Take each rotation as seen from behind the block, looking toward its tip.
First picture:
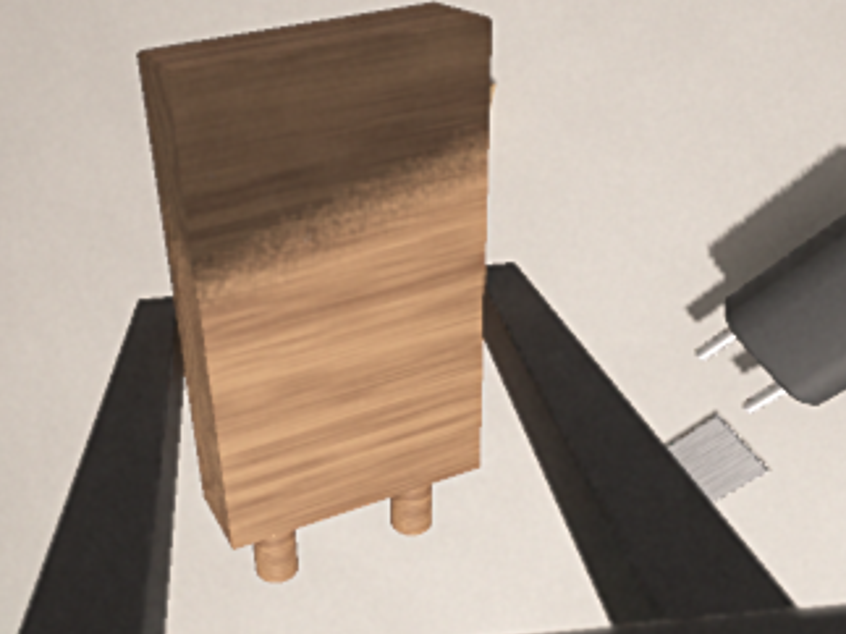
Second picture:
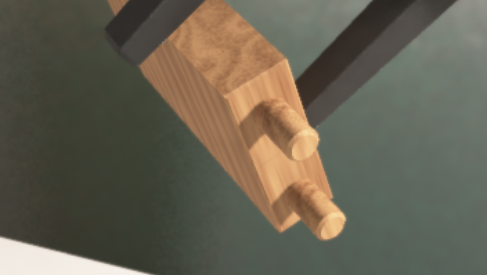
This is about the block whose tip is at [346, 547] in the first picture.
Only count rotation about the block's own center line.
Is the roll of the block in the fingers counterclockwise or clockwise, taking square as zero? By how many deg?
Counterclockwise, 20 degrees
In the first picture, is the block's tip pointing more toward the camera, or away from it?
Away
